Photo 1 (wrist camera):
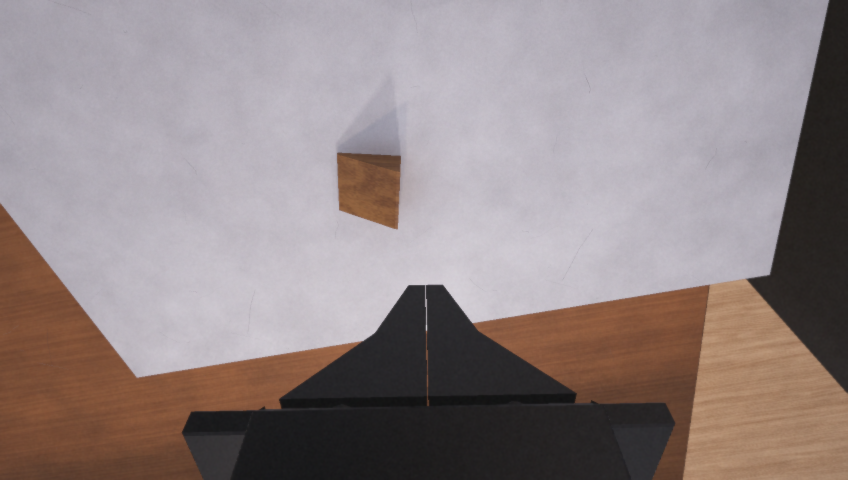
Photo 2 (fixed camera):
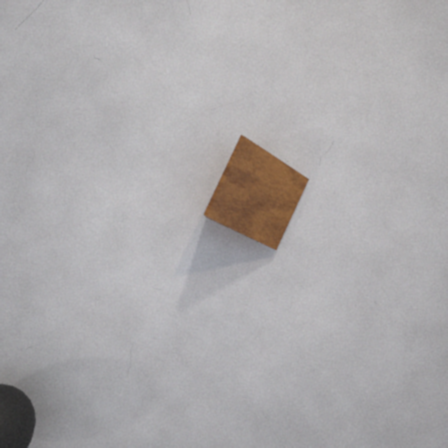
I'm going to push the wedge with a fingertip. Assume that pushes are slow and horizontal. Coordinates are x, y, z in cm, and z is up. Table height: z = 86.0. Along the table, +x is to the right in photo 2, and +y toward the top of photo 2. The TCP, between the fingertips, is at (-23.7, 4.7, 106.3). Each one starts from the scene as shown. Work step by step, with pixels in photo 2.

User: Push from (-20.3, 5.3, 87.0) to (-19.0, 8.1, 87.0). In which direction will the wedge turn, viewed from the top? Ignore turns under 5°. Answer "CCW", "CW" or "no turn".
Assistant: Center of mass: (249, 192)
Path: (212, 270) to (236, 219)
The line of the push goes through the center of mass.
That leaves almost no lever to turn it.
Answer: no turn

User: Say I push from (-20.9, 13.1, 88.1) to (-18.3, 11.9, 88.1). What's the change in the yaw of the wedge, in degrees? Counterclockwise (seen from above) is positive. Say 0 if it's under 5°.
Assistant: Center of mass: (249, 192)
Path: (200, 120) to (250, 143)
Looking along the push, its line passes 2.2 cm left of the center of mass.
Pushing on the left turns it clockwise.
Answer: -20
